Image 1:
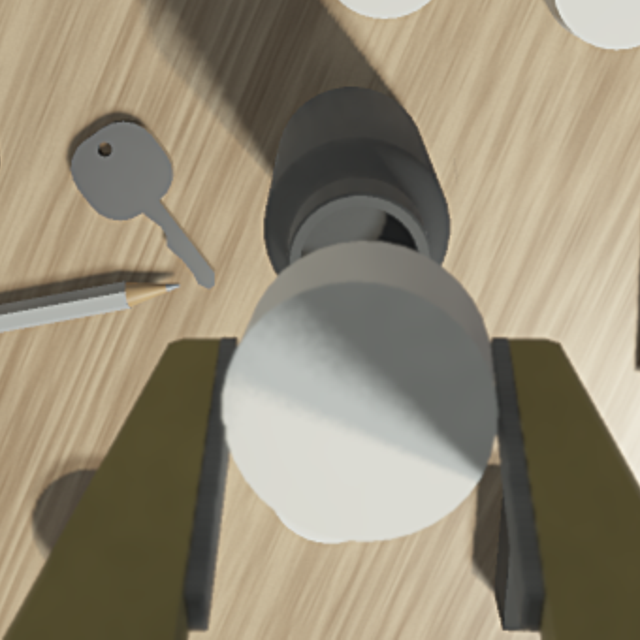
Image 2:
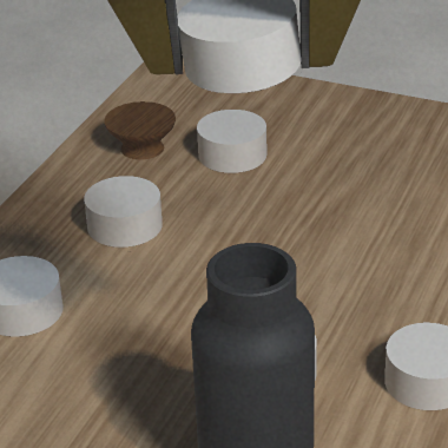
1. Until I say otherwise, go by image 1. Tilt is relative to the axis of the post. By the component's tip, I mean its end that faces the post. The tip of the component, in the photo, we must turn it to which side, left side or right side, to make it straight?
left
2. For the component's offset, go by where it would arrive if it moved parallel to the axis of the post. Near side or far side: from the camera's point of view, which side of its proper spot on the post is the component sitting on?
Near side
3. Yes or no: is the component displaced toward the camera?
Yes
